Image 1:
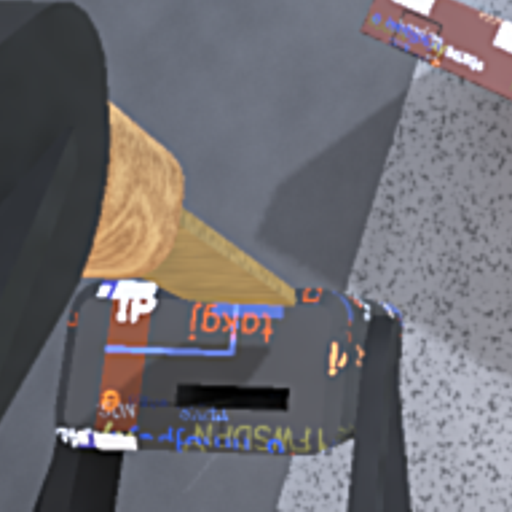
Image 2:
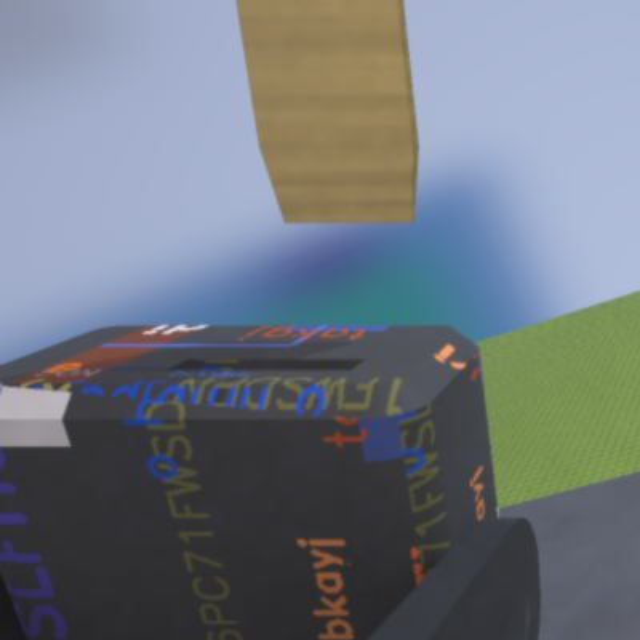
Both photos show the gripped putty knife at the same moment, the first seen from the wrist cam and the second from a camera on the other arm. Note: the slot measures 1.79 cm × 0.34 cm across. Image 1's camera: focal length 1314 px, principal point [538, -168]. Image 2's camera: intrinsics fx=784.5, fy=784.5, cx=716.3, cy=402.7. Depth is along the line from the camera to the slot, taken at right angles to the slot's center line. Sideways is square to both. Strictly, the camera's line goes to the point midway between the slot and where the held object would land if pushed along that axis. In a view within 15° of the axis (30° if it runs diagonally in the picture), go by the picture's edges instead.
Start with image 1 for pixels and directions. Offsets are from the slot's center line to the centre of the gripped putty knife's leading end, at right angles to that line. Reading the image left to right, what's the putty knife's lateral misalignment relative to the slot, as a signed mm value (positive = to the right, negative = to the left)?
+4 mm
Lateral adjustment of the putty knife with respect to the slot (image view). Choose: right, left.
Left
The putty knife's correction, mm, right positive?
-4 mm
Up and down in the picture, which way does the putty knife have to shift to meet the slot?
Down
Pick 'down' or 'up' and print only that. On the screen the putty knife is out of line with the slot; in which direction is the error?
up
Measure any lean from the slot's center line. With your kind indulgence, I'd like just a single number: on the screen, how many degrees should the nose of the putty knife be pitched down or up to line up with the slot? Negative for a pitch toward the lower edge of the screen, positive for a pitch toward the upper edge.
+6°
